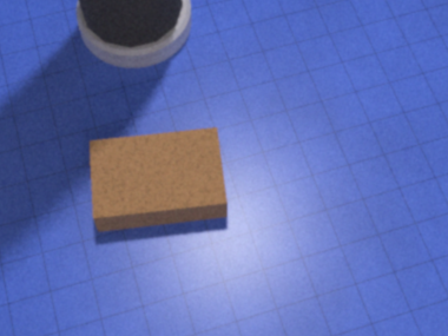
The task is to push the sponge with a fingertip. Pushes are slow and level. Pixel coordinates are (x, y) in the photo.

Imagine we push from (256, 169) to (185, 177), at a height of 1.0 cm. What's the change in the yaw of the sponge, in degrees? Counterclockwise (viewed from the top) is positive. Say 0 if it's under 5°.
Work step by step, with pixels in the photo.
In the photo, it goes mostly left.
The center of mass is at (158, 178).
The push's line passes through the center of mass.
Pushing left, through the center of mass, slides it with almost no turn.
Answer: 0
